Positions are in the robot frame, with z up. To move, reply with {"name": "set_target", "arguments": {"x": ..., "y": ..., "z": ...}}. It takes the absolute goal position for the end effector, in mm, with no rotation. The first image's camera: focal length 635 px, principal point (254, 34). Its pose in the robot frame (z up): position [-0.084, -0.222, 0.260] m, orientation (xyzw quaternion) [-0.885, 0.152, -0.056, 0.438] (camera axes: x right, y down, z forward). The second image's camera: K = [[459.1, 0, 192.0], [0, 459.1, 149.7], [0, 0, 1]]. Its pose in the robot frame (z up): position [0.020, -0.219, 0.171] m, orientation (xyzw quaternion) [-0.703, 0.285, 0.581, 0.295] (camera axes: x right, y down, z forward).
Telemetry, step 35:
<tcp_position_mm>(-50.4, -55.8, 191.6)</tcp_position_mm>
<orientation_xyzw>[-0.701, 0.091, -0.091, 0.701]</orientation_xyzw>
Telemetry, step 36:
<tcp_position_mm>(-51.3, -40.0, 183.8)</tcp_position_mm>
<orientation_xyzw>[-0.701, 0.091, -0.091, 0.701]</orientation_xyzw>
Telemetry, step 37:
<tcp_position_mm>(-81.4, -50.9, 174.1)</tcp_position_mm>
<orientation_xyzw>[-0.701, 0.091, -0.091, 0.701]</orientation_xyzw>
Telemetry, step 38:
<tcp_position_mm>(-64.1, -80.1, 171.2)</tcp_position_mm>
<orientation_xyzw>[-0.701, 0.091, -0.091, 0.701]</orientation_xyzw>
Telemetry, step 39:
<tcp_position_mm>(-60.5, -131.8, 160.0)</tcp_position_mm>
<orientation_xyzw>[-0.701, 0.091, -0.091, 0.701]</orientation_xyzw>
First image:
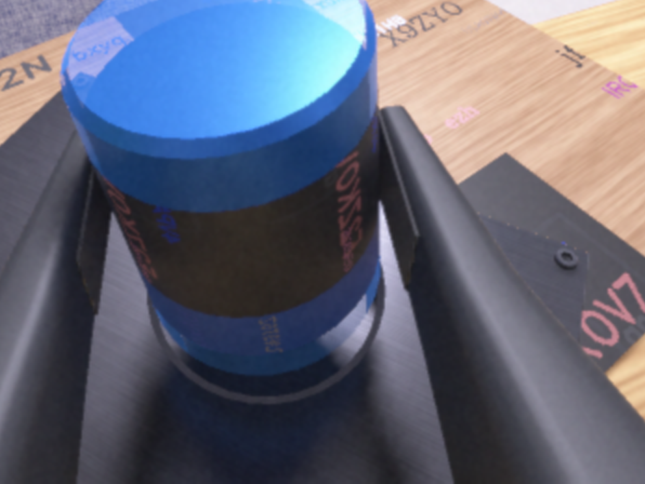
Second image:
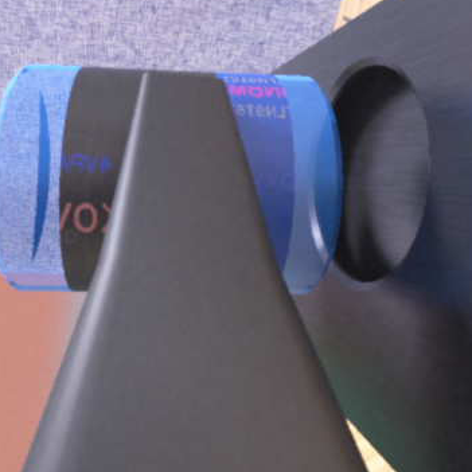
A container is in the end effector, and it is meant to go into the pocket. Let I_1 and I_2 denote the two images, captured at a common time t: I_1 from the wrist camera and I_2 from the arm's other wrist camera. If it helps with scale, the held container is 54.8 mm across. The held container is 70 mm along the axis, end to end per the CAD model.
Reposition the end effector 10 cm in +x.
{"name": "set_target", "arguments": {"x": 39.5, "y": -131.8, "z": 160.0}}
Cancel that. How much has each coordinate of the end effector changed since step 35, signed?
(-10.1, -76.0, -31.6)
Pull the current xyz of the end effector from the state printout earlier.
(-60.5, -131.8, 160.0)
